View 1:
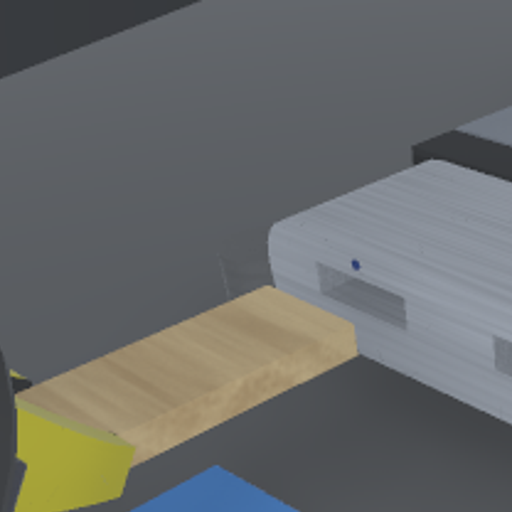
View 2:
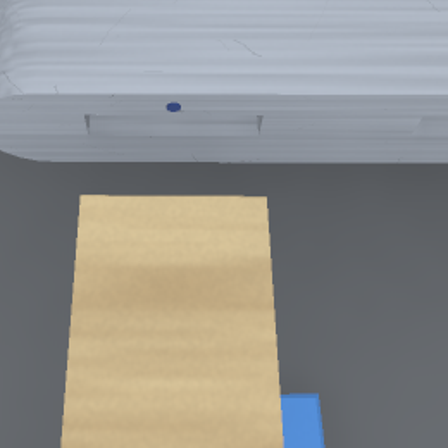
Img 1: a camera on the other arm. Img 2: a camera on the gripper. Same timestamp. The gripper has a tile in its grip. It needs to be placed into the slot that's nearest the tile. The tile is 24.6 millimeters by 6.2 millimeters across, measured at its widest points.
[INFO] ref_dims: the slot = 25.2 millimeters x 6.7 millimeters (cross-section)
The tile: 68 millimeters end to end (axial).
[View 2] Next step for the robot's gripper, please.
It's lined up and straight, so slide it straight in.
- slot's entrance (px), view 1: (360, 295)
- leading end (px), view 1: (312, 318)
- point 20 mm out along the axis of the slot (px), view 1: (275, 335)
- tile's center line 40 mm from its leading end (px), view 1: (122, 406)
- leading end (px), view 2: (173, 203)
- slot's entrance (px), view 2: (173, 125)
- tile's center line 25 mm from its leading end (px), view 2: (172, 408)
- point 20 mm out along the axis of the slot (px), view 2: (173, 265)
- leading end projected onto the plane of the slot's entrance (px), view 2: (173, 126)
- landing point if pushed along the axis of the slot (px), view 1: (361, 296)
